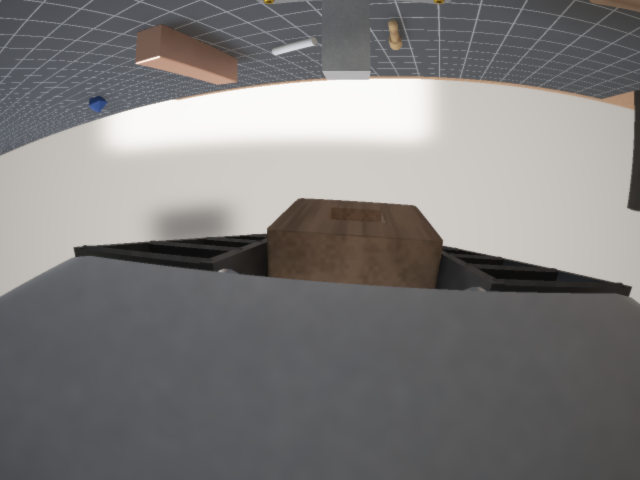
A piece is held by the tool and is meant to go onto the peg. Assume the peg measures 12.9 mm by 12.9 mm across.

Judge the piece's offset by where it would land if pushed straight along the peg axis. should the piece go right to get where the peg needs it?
no

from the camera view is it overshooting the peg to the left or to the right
to the right

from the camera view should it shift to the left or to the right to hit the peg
to the left

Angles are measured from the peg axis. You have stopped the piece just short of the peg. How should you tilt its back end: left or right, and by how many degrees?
Right, 2°

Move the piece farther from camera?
Yes
